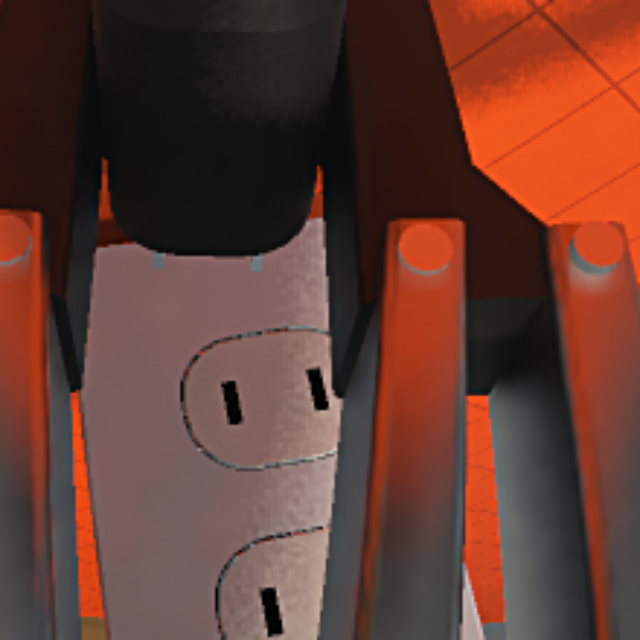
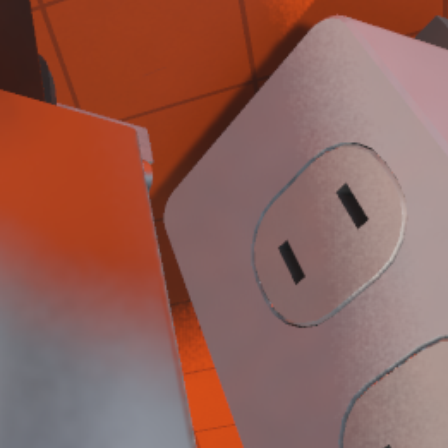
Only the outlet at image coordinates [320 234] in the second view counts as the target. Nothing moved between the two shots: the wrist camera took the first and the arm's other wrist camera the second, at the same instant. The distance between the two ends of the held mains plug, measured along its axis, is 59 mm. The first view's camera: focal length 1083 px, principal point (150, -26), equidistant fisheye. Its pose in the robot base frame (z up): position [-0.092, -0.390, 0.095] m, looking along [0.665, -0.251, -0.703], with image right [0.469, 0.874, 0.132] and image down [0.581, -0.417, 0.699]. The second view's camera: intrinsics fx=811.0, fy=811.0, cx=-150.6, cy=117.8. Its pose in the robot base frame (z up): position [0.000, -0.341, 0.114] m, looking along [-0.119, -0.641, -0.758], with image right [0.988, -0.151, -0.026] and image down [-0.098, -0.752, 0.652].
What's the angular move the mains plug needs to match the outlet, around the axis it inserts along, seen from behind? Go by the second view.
10 degrees counterclockwise
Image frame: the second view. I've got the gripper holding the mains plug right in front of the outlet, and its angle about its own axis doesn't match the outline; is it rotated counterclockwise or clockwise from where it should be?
It's rotated 10° clockwise from where it should be.
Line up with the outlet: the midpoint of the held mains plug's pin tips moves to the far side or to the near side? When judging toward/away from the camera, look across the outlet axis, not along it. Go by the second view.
Near side
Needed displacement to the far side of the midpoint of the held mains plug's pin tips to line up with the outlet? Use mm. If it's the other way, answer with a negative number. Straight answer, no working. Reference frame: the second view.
-15
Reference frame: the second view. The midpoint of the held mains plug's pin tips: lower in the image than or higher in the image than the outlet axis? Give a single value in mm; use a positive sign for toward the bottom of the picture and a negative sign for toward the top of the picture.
-2
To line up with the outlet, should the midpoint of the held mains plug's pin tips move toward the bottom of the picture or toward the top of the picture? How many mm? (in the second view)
2 mm down
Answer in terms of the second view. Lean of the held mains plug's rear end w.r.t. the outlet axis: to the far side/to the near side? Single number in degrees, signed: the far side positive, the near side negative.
0
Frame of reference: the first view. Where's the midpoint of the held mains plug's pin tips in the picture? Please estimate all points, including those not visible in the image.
(207, 251)
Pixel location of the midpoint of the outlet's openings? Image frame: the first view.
(275, 396)
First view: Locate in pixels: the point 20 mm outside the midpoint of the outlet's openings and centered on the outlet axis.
(286, 337)
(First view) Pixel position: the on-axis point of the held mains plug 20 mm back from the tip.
(211, 166)
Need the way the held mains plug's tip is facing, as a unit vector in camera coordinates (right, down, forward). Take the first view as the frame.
[0.02, 0.71, 0.71]
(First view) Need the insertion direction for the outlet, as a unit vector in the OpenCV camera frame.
[0.03, 0.71, 0.71]
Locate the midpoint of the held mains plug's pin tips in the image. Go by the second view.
(125, 171)
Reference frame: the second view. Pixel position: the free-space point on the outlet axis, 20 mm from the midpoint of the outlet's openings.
(197, 201)
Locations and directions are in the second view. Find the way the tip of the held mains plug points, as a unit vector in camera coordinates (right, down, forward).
[0.95, 0.25, 0.19]
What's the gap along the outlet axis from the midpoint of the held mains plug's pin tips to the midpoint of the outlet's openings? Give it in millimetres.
23 mm
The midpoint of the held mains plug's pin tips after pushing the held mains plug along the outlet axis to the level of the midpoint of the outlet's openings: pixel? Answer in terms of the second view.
(252, 205)
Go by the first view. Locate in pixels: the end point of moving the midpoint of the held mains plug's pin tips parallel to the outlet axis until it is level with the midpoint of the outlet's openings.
(204, 327)
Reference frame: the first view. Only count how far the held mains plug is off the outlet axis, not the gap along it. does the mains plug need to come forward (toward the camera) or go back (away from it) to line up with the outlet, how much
forward, 10 mm
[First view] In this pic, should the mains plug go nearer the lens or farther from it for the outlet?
Nearer
